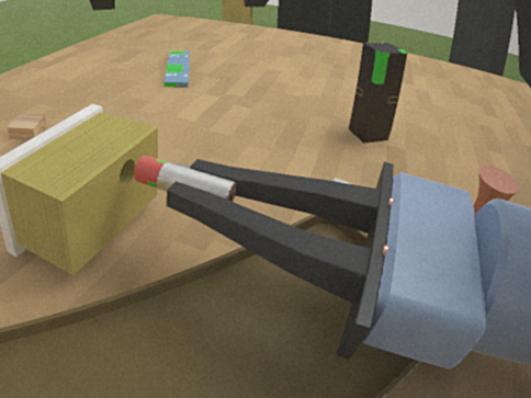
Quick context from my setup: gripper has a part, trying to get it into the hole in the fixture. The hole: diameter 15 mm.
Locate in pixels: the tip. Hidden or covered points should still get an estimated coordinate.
[141, 168]

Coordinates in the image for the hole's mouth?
[127, 172]

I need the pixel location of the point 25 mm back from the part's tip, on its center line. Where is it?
[184, 182]

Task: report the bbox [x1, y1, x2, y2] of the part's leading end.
[133, 155, 148, 181]

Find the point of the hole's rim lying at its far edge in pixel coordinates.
[133, 174]

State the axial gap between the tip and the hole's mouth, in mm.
6.8

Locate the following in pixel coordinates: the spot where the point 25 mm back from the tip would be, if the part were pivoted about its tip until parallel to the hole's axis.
[183, 182]

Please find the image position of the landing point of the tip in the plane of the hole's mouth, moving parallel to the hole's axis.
[130, 164]

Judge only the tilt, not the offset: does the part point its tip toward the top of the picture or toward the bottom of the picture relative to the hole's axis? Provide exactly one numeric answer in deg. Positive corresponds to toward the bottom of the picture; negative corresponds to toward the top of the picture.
0
